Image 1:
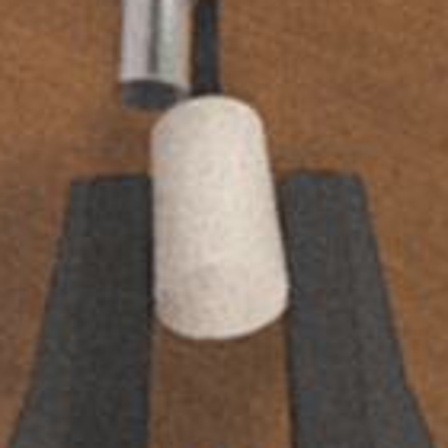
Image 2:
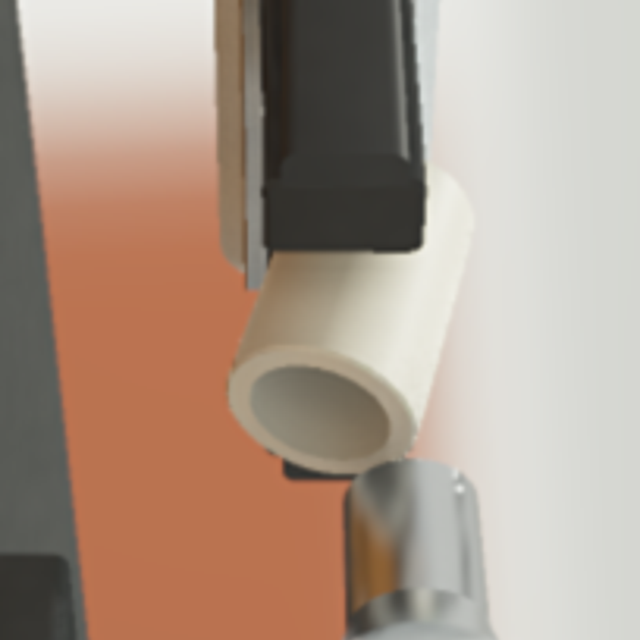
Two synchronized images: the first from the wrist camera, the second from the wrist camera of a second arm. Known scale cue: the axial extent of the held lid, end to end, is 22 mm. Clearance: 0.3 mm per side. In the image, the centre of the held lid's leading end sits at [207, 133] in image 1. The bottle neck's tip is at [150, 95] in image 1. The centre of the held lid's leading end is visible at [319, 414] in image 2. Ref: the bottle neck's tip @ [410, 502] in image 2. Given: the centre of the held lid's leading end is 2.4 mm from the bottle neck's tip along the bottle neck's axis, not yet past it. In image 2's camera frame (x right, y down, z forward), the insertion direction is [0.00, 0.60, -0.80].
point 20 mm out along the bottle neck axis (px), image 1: [142, 264]
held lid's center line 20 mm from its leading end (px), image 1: [221, 283]
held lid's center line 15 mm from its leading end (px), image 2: [365, 270]
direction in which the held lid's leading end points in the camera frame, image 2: [-0.26, 0.64, -0.72]
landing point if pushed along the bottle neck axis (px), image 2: [319, 437]
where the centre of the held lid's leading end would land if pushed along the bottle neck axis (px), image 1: [207, 116]
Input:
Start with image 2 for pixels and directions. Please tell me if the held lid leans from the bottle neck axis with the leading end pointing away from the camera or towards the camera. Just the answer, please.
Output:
away
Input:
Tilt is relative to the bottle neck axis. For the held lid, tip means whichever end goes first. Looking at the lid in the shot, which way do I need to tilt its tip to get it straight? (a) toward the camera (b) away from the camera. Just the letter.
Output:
a
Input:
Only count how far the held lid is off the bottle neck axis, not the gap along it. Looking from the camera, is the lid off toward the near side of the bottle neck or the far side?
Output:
Near side
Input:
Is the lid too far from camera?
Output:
No
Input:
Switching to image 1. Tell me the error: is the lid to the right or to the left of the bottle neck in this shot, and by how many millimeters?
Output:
To the right, 7.8 millimeters
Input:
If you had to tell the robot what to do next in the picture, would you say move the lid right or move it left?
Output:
I'd say move it left.
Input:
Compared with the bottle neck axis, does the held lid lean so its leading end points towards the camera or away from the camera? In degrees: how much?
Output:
away, 16 degrees
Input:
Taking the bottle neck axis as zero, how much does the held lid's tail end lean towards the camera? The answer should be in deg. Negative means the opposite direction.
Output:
16
